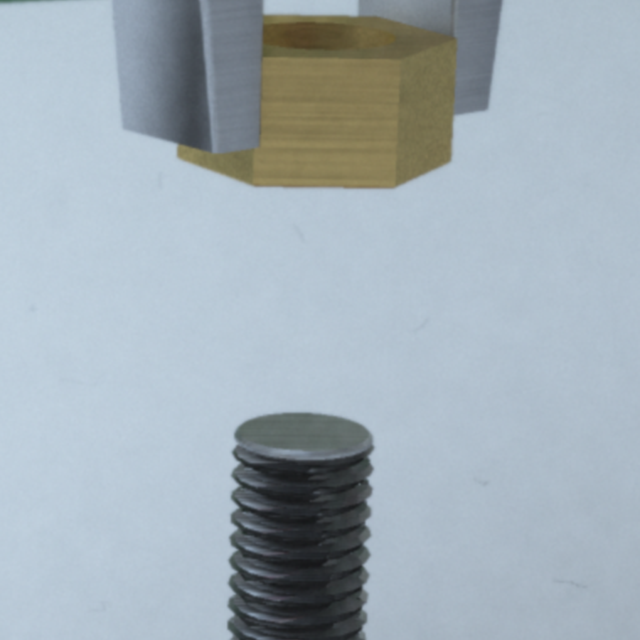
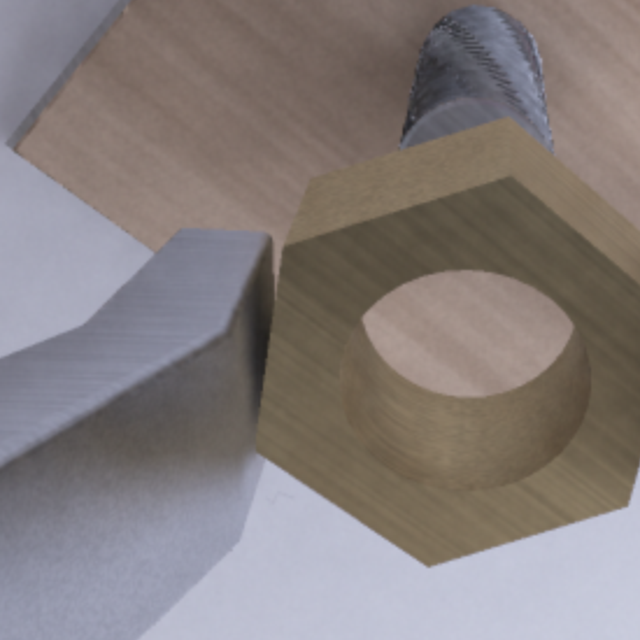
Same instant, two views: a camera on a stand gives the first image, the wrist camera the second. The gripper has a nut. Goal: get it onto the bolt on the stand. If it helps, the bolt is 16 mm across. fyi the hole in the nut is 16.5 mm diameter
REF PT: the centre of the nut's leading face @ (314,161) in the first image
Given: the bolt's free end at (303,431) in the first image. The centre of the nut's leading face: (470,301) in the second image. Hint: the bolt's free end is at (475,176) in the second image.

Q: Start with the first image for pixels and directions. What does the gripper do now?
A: It's lined up and straight, so guide it straight on.
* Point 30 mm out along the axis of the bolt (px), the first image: (312,164)
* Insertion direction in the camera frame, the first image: [-0.03, 0.95, 0.32]
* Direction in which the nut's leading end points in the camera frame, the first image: [-0.03, 0.95, 0.32]
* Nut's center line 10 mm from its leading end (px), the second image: (467,360)
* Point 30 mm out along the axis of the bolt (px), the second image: (471,301)
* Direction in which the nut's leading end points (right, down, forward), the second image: [-0.11, -0.42, 0.90]
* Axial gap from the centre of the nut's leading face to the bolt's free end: 30.3 mm
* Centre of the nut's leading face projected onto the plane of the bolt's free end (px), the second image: (475,175)
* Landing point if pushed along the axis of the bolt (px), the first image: (305,431)
